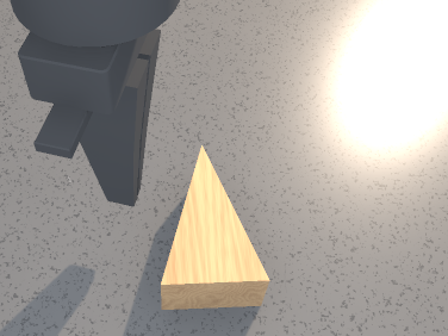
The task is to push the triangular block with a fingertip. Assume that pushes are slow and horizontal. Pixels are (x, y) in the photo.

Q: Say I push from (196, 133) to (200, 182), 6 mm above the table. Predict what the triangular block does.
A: It slides along with almost no turn.
